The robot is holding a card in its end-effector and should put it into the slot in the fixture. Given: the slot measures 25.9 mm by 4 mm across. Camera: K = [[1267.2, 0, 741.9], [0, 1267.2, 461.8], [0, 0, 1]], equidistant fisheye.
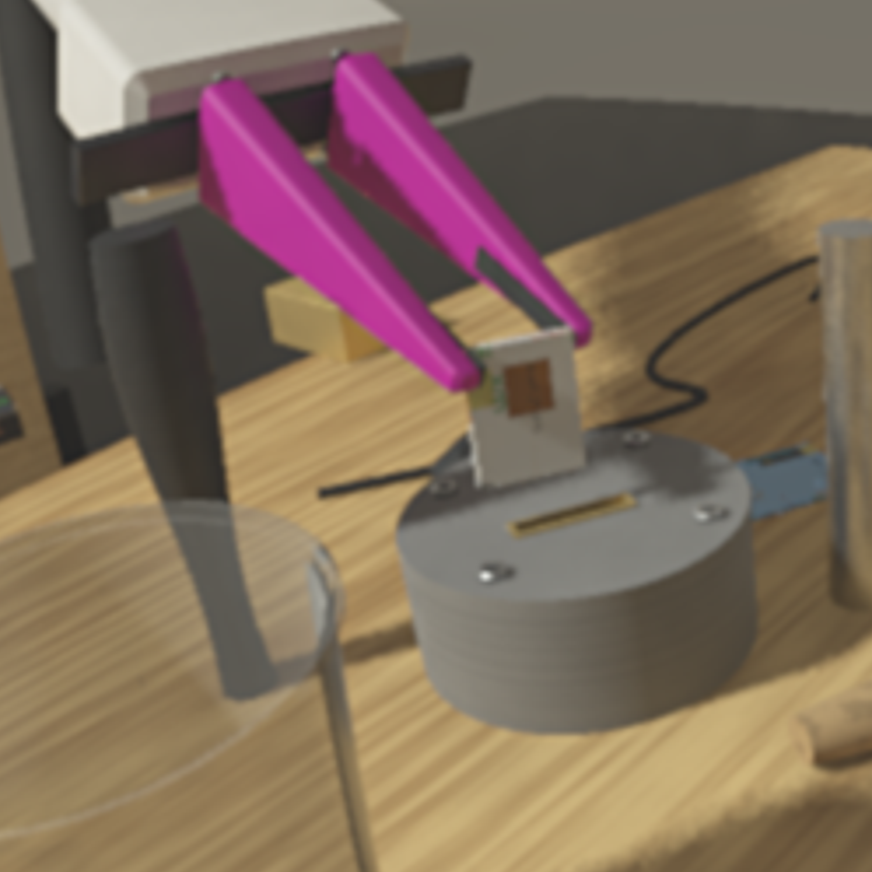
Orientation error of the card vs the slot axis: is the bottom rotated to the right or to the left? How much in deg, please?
Left, 1.3°

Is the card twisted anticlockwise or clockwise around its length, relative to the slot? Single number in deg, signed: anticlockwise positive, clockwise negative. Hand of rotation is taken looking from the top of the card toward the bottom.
-1.2

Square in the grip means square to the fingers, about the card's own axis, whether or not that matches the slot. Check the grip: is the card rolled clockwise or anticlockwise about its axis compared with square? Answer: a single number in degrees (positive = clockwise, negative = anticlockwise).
23.3
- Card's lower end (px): (532, 477)
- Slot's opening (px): (571, 513)
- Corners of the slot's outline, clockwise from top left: (513, 524), (622, 495), (628, 502), (518, 531)
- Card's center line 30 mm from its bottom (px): (517, 347)
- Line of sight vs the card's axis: 65.1°
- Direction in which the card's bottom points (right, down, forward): [0.04, 0.90, 0.42]

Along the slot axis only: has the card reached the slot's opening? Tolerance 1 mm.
No
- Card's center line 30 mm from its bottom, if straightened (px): (513, 348)
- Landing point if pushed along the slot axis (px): (538, 516)
